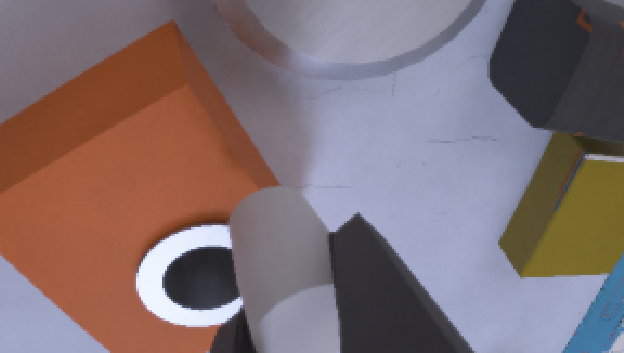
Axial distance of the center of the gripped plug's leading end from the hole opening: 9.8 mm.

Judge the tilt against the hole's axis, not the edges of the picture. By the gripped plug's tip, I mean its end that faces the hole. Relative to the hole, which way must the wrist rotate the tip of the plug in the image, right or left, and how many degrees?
Right, 3 degrees

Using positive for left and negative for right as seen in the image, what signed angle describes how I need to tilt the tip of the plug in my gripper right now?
-3°

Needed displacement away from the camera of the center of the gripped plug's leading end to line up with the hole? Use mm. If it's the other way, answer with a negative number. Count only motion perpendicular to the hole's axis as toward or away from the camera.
+23.5

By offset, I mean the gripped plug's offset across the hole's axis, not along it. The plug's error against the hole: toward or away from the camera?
Toward

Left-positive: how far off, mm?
-17.4 mm

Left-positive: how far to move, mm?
17.4 mm

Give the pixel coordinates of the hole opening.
[207, 279]

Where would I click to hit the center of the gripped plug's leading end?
[269, 219]

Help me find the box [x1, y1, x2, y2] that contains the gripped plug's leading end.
[228, 186, 309, 249]

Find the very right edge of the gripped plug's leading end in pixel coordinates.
[309, 207]

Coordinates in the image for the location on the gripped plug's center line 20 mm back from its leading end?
[297, 286]

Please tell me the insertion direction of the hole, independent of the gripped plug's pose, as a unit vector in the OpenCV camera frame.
[-0.22, -0.57, 0.79]

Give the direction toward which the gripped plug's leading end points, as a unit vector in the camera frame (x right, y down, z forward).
[-0.29, -0.60, 0.75]

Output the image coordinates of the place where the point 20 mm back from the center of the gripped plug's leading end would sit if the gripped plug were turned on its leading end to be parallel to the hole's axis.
[290, 284]

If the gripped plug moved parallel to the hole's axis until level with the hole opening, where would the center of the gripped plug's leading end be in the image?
[260, 191]
